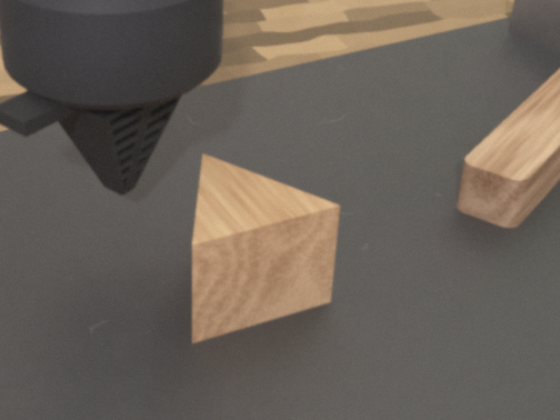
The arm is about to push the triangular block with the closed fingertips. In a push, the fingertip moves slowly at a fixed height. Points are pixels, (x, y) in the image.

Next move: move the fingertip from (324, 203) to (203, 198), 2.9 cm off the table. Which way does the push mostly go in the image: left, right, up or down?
left

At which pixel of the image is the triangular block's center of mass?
(242, 249)

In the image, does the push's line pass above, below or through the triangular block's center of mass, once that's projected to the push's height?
Above it

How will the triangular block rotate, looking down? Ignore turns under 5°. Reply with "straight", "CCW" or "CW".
CCW
